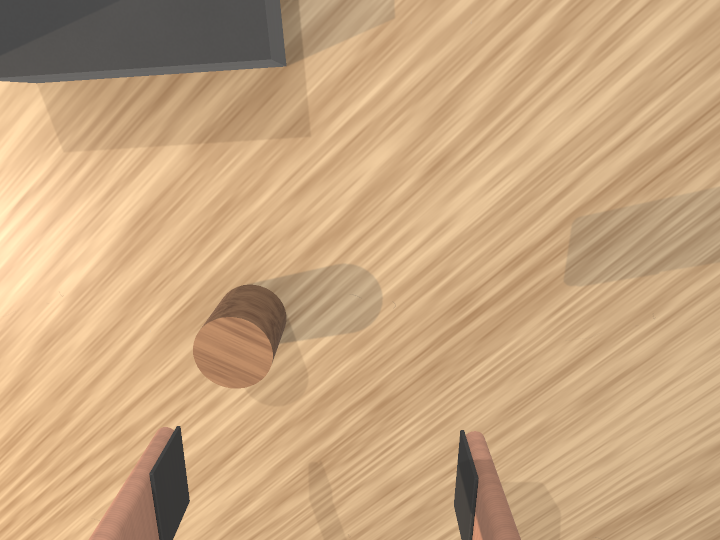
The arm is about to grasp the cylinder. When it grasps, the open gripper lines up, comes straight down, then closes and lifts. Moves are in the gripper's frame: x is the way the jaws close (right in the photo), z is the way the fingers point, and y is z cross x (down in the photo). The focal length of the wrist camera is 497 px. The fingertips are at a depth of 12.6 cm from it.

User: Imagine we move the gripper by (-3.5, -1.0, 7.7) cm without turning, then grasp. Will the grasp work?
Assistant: Yes.

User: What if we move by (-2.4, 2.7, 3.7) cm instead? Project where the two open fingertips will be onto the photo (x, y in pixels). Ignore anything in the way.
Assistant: (159, 454) and (360, 456)

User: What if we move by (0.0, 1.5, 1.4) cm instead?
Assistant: (207, 473) and (444, 477)

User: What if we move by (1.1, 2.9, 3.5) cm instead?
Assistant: (260, 464) and (464, 467)

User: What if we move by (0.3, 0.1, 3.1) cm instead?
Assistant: (230, 400) and (450, 403)

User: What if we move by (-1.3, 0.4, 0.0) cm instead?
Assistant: (135, 476) and (403, 480)

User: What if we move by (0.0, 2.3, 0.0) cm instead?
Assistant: (194, 534) and (450, 538)

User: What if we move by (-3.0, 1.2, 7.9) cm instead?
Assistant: (180, 356) and (347, 358)

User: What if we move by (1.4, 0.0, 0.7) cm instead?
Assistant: (247, 448) and (506, 451)
